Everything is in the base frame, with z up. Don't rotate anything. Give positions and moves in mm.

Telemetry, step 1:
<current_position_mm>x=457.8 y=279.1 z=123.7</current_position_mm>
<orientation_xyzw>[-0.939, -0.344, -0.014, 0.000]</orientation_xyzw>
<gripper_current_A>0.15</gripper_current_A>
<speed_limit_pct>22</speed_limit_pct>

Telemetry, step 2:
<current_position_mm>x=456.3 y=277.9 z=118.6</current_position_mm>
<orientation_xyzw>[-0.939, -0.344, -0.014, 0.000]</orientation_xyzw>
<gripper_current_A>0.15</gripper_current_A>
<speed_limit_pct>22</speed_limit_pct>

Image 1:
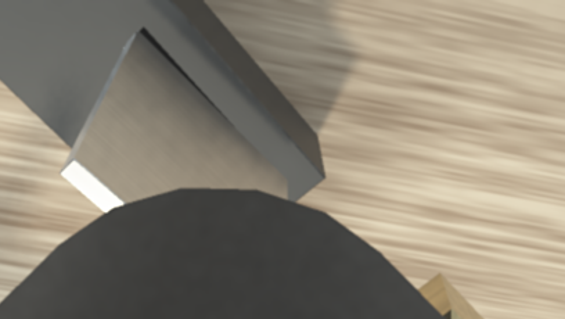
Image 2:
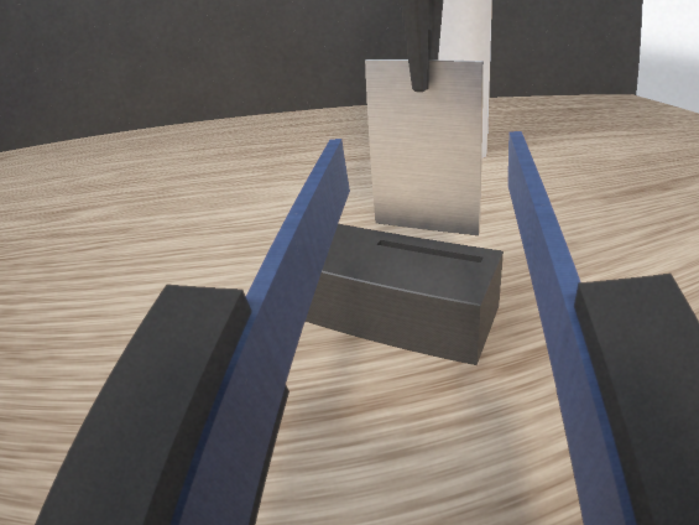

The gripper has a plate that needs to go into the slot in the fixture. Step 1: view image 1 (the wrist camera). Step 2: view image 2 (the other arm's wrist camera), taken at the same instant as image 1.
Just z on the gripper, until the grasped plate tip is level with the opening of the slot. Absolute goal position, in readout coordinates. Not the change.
x=456.3 y=277.9 z=109.0
